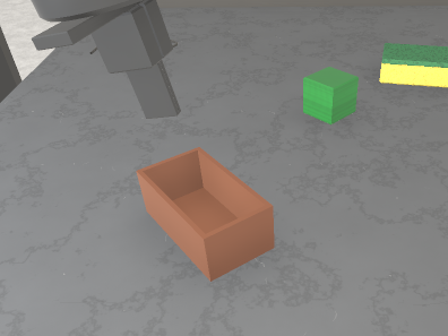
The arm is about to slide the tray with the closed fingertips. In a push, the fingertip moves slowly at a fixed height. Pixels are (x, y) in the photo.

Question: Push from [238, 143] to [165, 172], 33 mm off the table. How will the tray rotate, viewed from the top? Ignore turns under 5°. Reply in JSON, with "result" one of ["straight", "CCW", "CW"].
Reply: {"result": "CCW"}

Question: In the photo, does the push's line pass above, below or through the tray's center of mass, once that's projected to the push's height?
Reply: Above it

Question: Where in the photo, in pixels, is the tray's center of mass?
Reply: [205, 213]

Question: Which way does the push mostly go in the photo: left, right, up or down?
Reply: left
